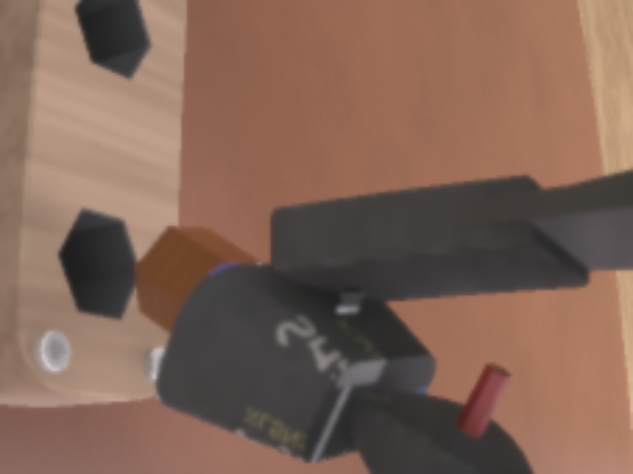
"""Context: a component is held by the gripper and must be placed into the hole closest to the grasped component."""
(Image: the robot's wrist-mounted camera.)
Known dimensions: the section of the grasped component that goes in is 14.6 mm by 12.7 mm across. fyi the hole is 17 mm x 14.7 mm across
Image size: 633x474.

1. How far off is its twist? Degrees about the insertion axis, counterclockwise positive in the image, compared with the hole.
+10
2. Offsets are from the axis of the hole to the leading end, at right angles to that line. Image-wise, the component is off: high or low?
Low
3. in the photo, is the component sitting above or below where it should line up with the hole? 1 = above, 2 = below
2
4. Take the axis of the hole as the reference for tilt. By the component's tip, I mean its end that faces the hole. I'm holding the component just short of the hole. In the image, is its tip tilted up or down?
Up
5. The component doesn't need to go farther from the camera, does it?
Yes, it does.
